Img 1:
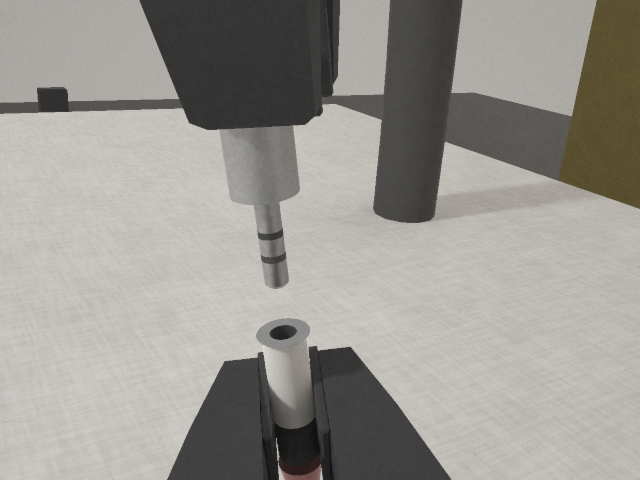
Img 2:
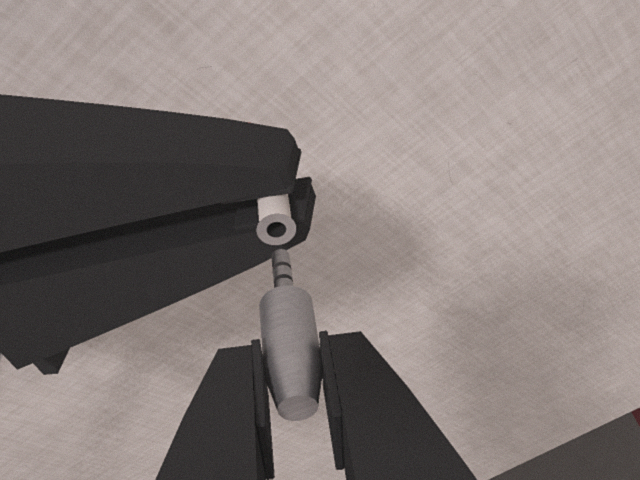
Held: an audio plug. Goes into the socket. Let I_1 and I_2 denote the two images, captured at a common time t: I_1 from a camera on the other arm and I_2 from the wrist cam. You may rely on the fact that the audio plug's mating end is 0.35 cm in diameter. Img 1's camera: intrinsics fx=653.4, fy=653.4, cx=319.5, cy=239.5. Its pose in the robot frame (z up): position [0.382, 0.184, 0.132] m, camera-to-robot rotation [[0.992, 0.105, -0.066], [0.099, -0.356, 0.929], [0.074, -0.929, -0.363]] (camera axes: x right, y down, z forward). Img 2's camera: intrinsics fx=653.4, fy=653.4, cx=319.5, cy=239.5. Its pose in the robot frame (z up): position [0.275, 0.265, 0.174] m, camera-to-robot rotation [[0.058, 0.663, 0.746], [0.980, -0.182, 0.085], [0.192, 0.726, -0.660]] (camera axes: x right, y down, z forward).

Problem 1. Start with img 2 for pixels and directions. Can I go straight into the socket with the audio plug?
Yes. It's lined up and straight, so slide it straight in.

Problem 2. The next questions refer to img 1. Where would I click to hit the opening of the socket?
(283, 332)

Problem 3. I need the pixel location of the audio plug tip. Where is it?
(277, 284)

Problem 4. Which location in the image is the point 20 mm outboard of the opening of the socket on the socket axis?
(266, 205)

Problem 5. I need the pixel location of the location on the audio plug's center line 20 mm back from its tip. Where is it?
(259, 148)

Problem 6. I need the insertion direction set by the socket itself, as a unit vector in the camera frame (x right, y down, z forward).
[0.09, 0.91, 0.40]

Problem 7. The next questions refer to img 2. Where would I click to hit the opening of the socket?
(276, 229)

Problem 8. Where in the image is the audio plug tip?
(280, 254)

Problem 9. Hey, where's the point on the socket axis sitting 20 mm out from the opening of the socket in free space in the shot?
(284, 297)

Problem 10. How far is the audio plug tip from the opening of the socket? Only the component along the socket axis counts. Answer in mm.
8 mm

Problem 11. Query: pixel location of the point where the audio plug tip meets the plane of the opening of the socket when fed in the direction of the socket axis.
(277, 229)

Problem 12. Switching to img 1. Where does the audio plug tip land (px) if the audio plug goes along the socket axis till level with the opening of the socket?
(283, 331)

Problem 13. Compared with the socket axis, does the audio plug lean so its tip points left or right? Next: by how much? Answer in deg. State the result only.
0.0°
